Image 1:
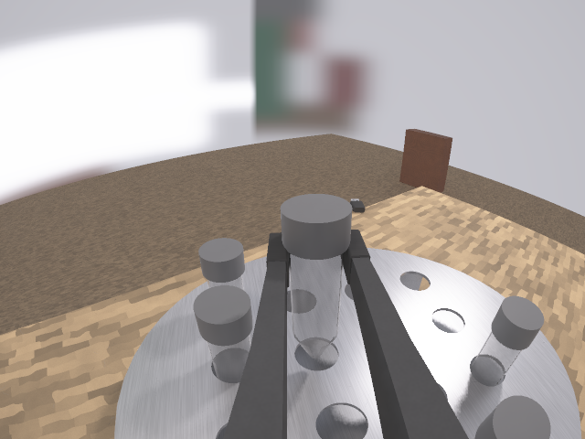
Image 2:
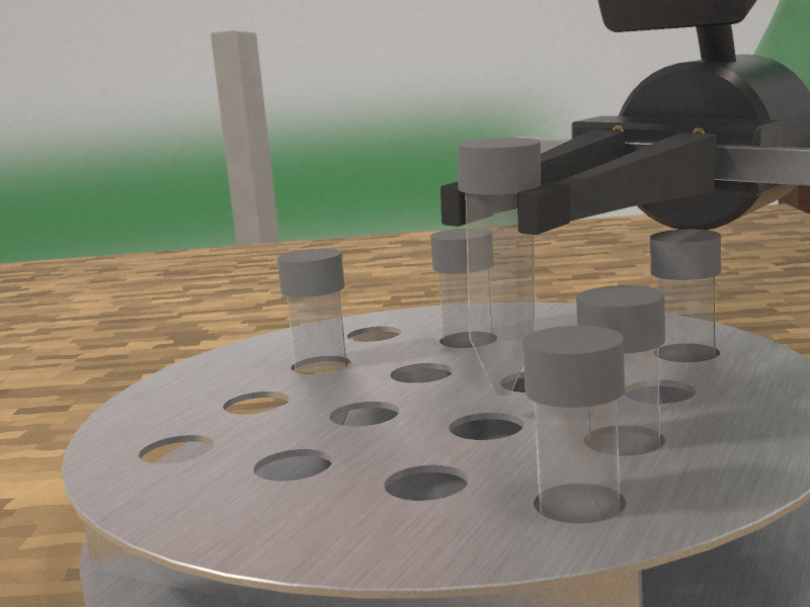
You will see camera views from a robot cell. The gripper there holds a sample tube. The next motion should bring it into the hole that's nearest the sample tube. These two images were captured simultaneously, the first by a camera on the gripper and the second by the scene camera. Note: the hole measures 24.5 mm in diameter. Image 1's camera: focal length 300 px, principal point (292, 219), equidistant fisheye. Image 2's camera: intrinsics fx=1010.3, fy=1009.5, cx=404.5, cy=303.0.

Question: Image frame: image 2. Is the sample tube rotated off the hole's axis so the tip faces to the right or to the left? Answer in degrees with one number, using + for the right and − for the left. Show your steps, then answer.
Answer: Tip at (503, 392)
50 mm back along its center line: (500, 244)
If it were straight, that would be at (494, 244)
The difference has a component of 6.2 px to the right
At about 3.17 px/mm, that's 6.2 / 3.17 = 2.0 mm
Its back end leans asin(2.0 / 50) = 2° that way, so its tip points to the left
Answer: -2

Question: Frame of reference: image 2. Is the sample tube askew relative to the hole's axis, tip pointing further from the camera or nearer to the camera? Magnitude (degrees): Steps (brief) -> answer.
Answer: Tip at (503, 392)
50 mm back along its center line: (500, 244)
If it were straight, that would be at (494, 244)
The difference has a component of 0.8 px nearer to the camera
At about 0.6 px/mm, that's 0.8 / 0.6 = 1.3 mm
Its back end leans asin(1.3 / 50) = 1° that way, so its tip points further from the camera
Answer: 1° further

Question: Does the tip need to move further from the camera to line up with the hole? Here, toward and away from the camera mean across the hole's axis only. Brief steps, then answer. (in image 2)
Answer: Image 2: tip at (503, 392), hole at (486, 425)
Image 1: tip at (314, 354), hole at (316, 353)
Let g be the gap along the axis, d the offset away from image 2's camera, and s the offset to the right in image 2
s ≈ 6.2 mm
In image 2 it looks 10.5 mm out along the axis: 0.93 g + 0.36 d = 10.5
In image 1 it looks -0.8 mm out along the axis: 0.62 g - 0.57 d - 0.53 s = -0.8
Solving: g = 9.1 mm, d = 5.6 mm
Answer: No

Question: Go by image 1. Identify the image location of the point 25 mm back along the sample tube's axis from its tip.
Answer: (315, 321)

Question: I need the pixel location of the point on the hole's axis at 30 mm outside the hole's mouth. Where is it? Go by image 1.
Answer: (320, 315)

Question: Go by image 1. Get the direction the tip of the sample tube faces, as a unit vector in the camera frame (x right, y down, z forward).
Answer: [0.04, 0.90, 0.44]

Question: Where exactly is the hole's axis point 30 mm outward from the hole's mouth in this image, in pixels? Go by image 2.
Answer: (480, 338)

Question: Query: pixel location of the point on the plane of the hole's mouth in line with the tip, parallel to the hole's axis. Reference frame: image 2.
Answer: (504, 418)

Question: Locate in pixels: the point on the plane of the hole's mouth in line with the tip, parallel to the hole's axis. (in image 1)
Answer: (313, 364)
